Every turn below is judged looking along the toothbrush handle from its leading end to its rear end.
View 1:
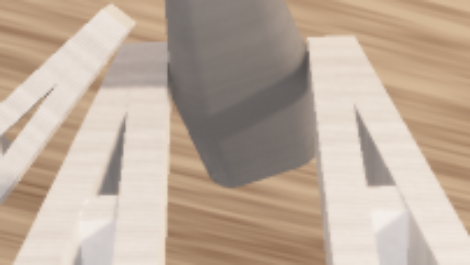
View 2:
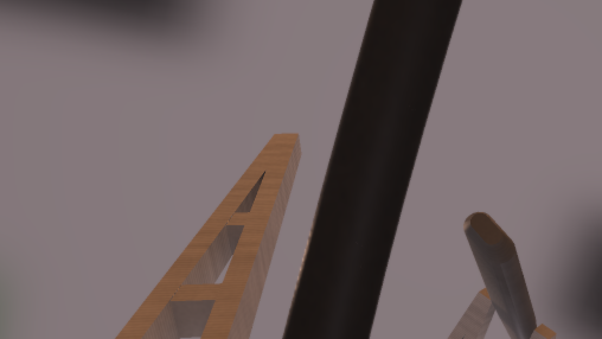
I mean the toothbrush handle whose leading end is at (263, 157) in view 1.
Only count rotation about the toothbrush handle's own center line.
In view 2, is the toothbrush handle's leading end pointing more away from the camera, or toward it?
Toward
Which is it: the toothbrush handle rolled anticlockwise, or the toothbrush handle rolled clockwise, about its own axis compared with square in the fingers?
Clockwise
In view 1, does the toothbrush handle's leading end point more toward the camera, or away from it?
Away
